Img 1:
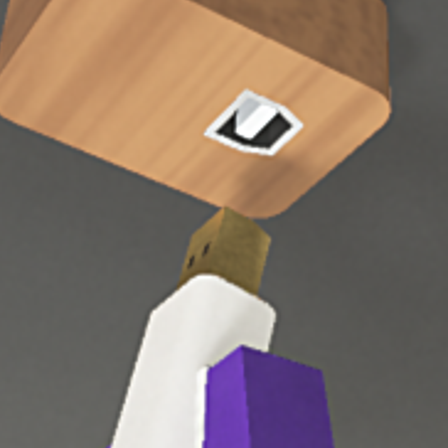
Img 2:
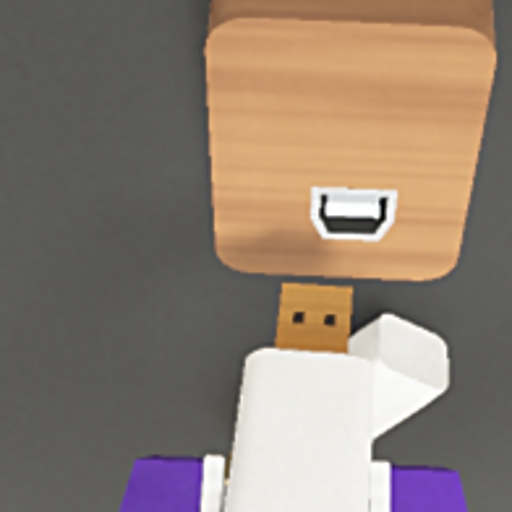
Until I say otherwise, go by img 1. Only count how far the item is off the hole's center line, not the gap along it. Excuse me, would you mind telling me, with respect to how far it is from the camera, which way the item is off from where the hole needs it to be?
Too far from the camera
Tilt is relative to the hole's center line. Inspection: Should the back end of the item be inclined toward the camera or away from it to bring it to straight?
The back end should be inclined 3° away from the camera.
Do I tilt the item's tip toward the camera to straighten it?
Yes.
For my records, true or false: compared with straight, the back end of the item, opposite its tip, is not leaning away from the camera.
True
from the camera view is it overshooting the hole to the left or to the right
to the left
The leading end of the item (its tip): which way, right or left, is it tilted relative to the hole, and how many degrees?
Right, 9°
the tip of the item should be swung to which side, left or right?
left
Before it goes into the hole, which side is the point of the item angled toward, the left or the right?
It's angled toward the right.
